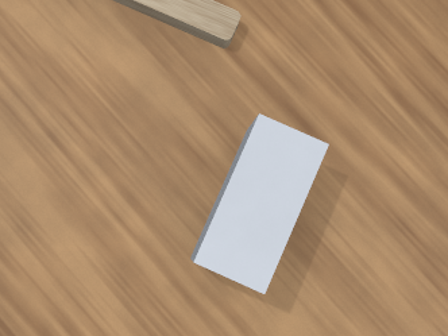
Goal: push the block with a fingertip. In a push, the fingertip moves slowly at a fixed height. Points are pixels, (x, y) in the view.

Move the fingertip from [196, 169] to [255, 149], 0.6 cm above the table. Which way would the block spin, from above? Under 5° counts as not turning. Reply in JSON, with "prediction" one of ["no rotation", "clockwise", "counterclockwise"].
{"prediction": "clockwise"}
